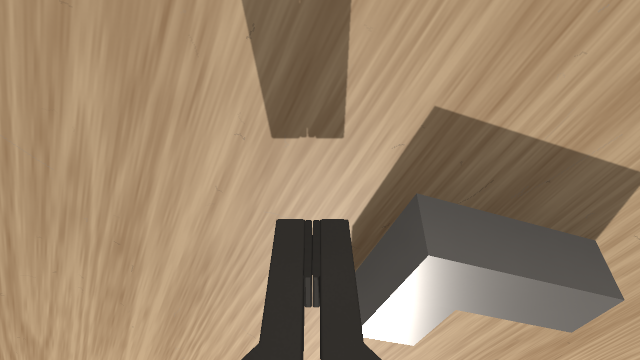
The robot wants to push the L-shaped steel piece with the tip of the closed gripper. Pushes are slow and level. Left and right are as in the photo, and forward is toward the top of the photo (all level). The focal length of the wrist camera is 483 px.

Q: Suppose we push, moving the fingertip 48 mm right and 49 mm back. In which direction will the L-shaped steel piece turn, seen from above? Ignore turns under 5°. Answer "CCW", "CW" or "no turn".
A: CCW

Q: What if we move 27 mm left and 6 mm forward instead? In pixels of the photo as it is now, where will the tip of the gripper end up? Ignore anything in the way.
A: (221, 224)
